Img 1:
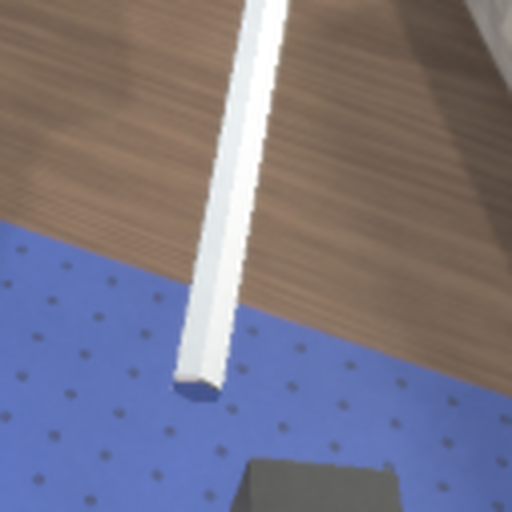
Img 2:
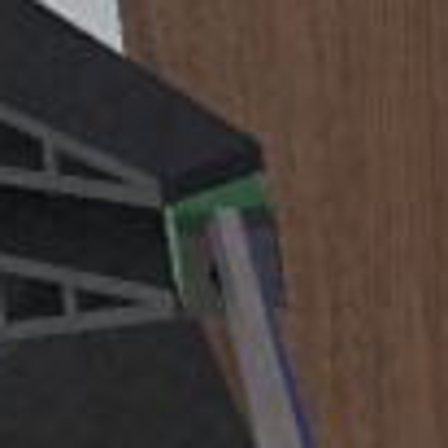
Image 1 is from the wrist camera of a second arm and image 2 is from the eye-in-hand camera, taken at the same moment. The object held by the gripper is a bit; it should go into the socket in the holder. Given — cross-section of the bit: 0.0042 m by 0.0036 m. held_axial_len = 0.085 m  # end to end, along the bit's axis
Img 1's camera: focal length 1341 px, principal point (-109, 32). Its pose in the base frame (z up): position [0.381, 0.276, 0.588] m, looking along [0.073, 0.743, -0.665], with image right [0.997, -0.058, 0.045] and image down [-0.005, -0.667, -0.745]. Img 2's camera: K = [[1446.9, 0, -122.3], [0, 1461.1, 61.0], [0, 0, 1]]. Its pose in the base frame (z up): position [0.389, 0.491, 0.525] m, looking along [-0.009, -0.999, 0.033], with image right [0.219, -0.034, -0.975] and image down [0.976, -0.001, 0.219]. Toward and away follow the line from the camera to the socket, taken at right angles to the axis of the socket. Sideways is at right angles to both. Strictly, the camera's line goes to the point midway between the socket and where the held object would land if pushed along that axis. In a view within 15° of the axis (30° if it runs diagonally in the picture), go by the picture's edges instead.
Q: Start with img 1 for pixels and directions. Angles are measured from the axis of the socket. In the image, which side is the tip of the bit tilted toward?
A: Left
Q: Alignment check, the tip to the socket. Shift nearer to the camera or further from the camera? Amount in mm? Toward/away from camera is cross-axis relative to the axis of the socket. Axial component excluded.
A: 1.9 mm further
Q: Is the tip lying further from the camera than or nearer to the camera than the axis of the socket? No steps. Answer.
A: nearer
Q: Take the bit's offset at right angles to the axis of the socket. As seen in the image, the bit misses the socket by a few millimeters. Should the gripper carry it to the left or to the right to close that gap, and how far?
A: To the right, 7.9 mm
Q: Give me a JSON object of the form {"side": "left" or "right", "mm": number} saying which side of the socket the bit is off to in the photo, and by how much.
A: {"side": "left", "mm": 7.9}
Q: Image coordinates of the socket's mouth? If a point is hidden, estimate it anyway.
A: (307, 492)
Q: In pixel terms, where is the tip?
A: (195, 391)
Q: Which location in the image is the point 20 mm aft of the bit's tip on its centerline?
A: (232, 187)
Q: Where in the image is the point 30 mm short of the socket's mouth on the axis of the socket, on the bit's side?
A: (279, 165)
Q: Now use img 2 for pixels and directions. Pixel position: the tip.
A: (226, 222)
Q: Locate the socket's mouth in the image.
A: (231, 271)
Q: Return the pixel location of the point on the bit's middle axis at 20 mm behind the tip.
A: (253, 323)
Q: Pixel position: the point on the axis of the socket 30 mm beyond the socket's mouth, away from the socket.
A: (270, 381)
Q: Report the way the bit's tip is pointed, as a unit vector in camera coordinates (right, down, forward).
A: [0.10, -0.37, 0.92]
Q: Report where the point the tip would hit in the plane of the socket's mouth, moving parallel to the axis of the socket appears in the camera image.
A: (219, 203)
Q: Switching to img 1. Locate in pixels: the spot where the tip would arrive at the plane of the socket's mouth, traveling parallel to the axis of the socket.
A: (198, 478)
